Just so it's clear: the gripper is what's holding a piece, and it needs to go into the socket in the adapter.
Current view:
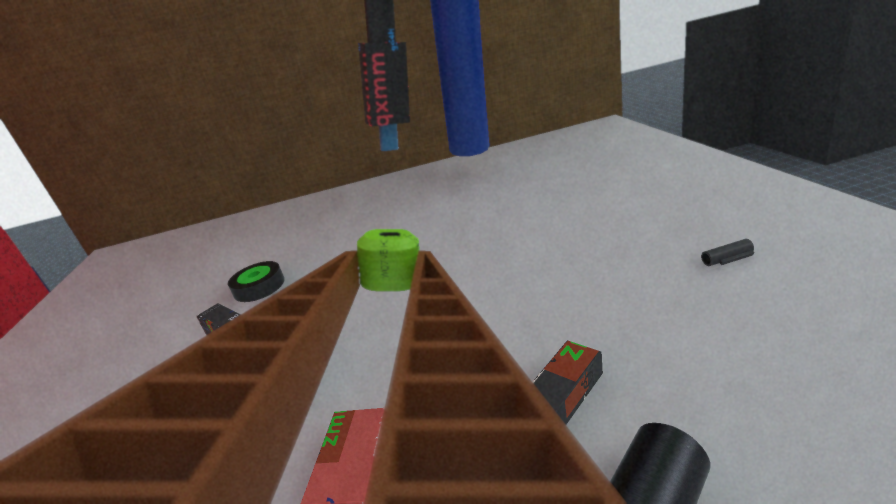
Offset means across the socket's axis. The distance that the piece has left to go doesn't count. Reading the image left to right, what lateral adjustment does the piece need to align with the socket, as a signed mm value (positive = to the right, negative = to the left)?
-1.3 mm
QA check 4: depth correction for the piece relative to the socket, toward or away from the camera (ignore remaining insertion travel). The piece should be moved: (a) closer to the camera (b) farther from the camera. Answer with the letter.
a
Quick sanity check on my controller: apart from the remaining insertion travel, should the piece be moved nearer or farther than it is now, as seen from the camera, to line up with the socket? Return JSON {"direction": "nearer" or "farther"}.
{"direction": "nearer"}
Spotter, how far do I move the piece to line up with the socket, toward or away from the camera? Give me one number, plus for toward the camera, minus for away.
+3.6 mm
